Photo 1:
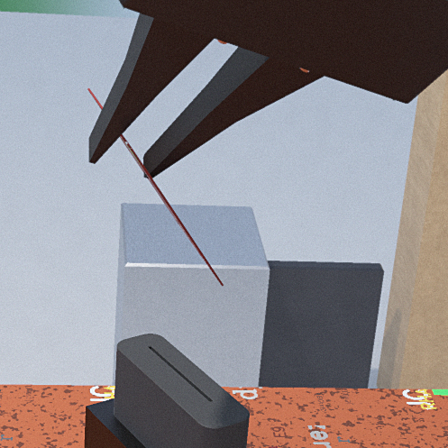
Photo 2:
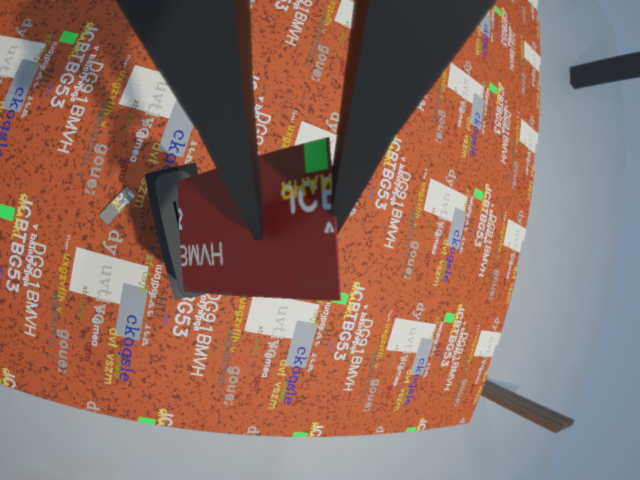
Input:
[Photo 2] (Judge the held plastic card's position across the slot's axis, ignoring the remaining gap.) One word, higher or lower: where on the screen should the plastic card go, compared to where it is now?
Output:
lower

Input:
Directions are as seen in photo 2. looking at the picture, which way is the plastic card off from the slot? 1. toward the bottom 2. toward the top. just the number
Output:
2

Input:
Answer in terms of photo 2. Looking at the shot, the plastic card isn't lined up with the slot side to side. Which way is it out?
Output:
Left

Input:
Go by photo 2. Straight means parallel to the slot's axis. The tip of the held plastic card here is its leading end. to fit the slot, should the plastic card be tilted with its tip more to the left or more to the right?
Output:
right

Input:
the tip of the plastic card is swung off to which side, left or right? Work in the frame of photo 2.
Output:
left

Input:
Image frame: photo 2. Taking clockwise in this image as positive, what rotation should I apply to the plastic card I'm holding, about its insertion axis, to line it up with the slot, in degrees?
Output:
-12°

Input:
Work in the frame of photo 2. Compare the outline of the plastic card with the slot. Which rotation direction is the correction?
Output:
Counterclockwise

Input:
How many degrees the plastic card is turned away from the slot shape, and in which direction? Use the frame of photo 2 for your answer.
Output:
12° clockwise

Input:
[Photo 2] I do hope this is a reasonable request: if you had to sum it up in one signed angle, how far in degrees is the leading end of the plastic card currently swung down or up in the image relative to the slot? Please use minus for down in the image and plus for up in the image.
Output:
-6°

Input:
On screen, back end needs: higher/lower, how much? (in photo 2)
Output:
Lower, 6°

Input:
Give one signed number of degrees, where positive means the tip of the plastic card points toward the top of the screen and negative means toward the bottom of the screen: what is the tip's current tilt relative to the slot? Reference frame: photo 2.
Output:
-6
